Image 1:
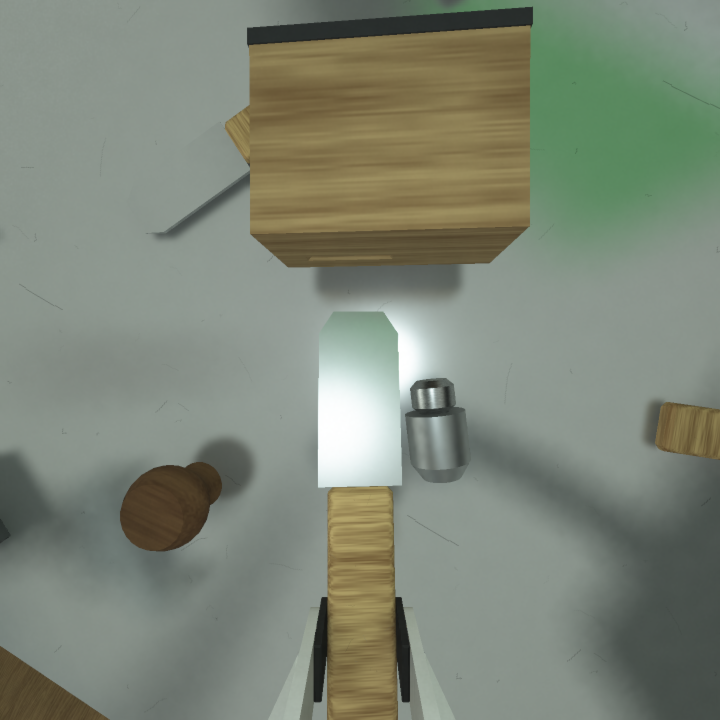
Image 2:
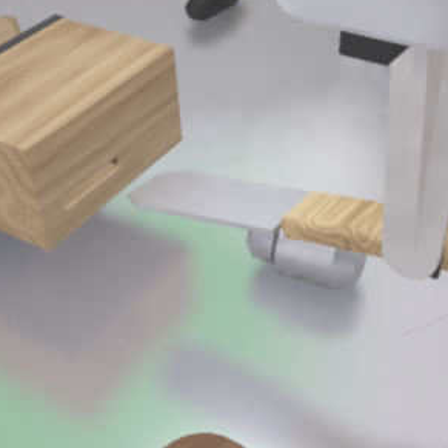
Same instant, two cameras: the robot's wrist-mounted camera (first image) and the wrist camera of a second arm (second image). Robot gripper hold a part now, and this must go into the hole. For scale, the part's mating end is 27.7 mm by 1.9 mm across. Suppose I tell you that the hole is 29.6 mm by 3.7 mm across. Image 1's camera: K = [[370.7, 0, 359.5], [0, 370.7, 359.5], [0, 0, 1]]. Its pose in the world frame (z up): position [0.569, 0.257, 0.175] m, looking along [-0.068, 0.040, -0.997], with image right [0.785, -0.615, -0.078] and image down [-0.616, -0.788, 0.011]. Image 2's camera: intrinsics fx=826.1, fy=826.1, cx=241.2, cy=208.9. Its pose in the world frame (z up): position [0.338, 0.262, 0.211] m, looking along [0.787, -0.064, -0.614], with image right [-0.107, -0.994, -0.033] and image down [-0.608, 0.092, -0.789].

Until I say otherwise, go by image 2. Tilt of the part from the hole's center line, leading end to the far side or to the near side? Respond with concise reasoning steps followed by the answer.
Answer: If it were straight, the part would be seen about 57° from end-on
It's seen about 52° from end-on
Its rear end leans 57 - 52 = 5° to the near side, so its leading end points to the far side
Answer: Far side
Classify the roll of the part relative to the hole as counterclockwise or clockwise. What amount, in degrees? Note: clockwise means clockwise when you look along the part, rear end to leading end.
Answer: Clockwise, 8°
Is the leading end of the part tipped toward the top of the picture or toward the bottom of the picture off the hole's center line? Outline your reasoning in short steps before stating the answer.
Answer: Leading end at (143, 184)
50 mm back along its center line: (268, 208)
If it were straight, that would be at (269, 230)
The difference has a component of 20.4 px toward the top of the picture
At about 3.17 px/mm, that's 20.4 / 3.17 = 6.4 mm
Its rear end leans asin(6.4 / 50) = 7° that way, so its leading end points toward the bottom of the picture
Answer: Down
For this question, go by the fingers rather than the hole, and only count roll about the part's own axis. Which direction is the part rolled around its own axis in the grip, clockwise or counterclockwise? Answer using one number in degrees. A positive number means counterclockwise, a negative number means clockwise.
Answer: -4
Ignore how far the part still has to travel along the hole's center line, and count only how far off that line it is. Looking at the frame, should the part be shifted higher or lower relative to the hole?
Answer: Lower
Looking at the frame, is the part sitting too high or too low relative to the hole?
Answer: Too high
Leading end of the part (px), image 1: (358, 311)
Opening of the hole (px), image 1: (349, 257)
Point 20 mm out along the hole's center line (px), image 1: (349, 312)
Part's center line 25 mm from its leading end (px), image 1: (359, 382)
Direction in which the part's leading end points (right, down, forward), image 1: [-0.01, -0.99, 0.15]
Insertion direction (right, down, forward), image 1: [0.00, -1.00, -0.01]
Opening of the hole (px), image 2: (93, 182)
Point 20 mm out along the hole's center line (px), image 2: (137, 198)
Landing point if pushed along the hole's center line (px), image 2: (98, 168)
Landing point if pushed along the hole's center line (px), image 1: (358, 254)
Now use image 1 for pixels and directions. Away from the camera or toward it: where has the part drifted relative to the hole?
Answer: Toward it
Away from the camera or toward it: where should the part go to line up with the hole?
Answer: Away from it
